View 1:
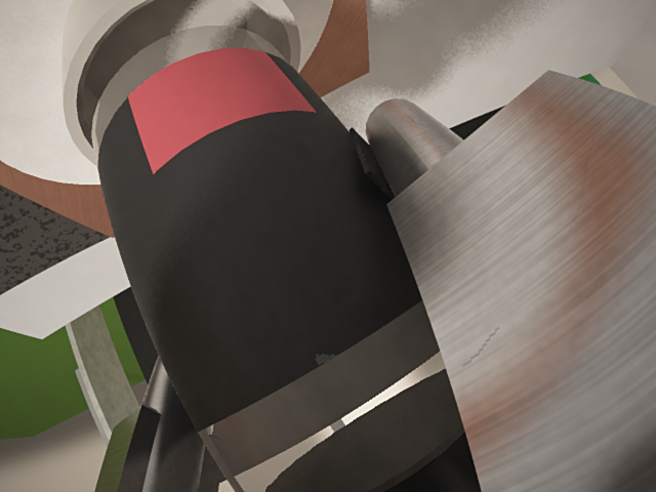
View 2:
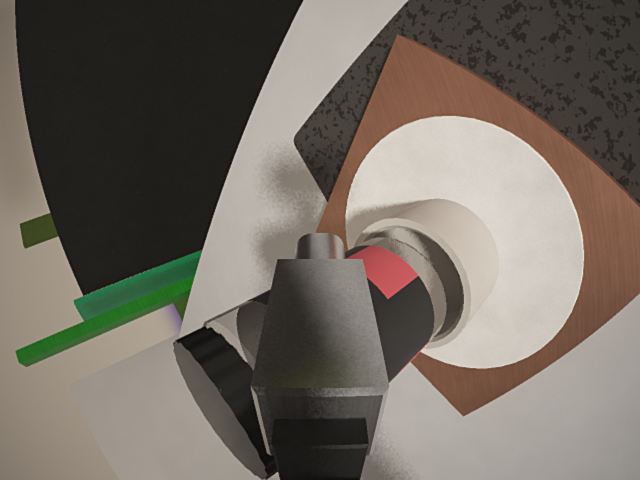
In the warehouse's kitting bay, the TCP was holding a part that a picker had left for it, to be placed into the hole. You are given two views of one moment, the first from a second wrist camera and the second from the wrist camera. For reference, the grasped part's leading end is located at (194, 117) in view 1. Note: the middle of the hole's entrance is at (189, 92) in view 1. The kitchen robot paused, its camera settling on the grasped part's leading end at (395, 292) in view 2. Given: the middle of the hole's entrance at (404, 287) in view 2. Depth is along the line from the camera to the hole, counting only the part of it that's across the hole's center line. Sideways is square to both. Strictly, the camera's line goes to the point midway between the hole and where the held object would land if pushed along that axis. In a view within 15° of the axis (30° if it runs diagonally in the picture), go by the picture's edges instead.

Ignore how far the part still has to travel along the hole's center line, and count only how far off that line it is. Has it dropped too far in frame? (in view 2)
No

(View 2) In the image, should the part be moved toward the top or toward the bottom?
Bottom
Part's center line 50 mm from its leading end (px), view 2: (329, 340)
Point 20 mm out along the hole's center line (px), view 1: (211, 131)
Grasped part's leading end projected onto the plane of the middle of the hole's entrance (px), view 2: (405, 284)
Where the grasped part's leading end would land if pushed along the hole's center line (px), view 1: (184, 97)

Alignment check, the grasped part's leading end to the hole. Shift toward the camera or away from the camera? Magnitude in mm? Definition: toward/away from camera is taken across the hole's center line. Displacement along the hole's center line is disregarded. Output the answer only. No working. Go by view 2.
Away, 2 mm

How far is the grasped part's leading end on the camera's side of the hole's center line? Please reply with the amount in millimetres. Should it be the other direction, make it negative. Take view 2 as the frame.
+2
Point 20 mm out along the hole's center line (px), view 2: (383, 304)
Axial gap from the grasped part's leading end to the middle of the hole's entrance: 10 mm

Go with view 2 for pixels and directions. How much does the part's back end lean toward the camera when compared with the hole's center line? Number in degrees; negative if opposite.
0

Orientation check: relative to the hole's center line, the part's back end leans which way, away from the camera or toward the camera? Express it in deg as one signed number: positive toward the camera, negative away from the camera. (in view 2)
0
